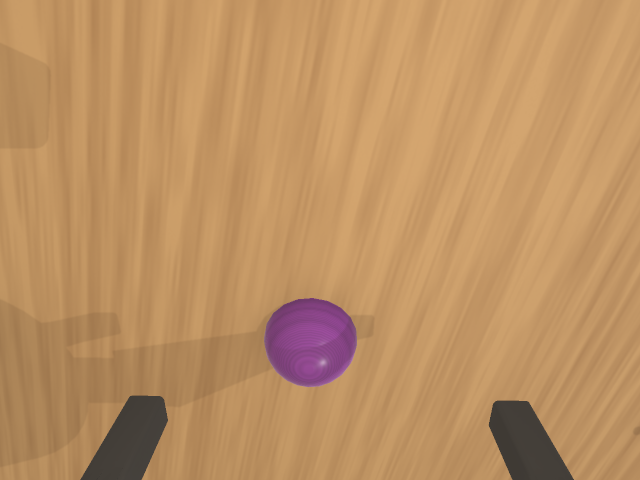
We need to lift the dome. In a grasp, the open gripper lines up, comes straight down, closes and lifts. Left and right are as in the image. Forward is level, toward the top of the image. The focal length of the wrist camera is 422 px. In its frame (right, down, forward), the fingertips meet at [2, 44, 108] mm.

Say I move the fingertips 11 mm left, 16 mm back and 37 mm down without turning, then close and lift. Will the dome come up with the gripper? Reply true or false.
false

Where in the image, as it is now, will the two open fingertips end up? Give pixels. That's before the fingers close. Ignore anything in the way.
[179, 361] and [413, 364]

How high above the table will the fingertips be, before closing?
14 mm

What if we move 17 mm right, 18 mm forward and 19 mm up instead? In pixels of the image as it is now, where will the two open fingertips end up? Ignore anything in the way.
[205, 413] and [626, 419]
